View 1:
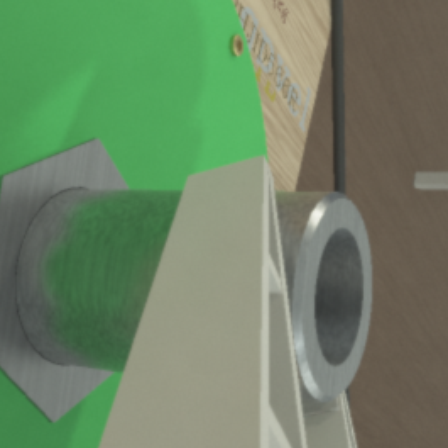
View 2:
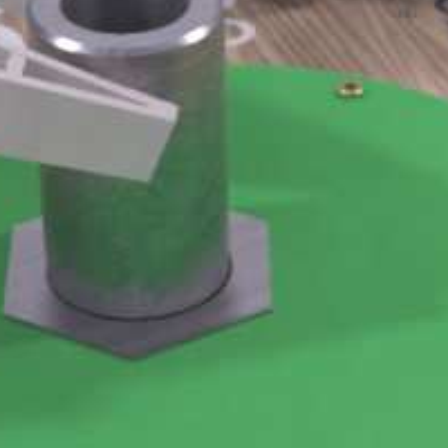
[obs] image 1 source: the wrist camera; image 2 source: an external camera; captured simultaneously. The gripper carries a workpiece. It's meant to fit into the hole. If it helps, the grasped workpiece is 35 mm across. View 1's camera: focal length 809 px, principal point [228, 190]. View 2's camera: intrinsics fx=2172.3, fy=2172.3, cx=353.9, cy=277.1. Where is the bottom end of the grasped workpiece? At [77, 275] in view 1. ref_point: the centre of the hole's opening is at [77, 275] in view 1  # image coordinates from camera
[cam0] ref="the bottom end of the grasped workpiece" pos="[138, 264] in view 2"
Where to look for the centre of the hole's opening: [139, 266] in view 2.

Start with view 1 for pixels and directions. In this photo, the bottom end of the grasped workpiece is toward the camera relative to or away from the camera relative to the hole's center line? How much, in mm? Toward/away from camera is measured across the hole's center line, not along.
toward, 0.2 mm

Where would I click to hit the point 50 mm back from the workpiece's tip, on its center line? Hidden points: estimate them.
[306, 293]

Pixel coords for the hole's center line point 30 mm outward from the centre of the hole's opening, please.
[206, 286]

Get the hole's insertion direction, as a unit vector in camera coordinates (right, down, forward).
[-0.88, -0.02, 0.47]

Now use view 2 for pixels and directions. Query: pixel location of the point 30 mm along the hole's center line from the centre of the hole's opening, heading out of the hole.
[132, 132]

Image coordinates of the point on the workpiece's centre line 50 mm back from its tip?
[126, 33]

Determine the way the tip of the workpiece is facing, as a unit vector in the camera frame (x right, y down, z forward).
[-0.01, 0.82, 0.57]

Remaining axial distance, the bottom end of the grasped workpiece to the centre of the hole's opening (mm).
0.3 mm

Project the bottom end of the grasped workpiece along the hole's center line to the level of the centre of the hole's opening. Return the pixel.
[138, 265]

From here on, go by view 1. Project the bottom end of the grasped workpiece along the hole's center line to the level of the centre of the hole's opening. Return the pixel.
[76, 275]
